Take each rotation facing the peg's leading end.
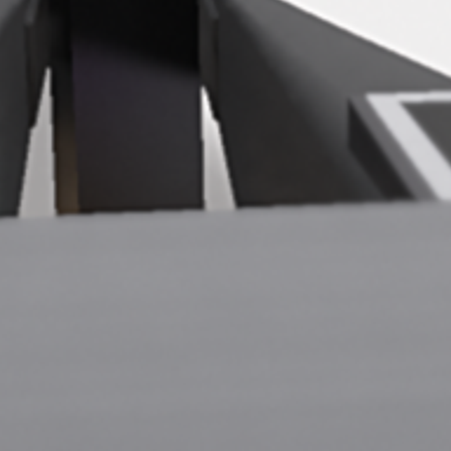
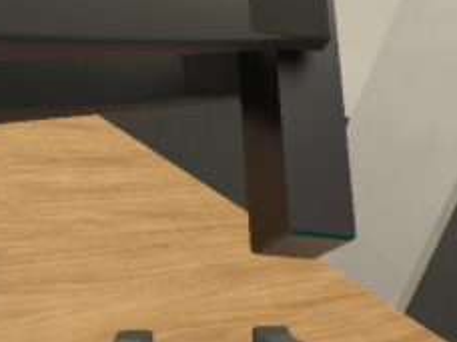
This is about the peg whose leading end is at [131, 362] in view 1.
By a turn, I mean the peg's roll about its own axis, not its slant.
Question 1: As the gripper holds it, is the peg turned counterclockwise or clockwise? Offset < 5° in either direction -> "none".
clockwise
